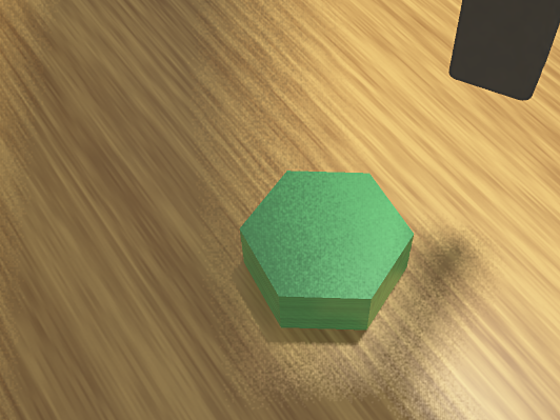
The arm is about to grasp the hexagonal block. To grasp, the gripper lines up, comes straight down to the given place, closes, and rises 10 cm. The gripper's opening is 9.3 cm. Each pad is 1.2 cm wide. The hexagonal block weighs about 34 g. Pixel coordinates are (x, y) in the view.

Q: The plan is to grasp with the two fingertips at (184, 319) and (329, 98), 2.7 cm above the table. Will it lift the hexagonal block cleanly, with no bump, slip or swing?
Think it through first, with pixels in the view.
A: Way in: clear.
Between the pads: nothing. They close 0.6 cm short of it.
Answer: No.
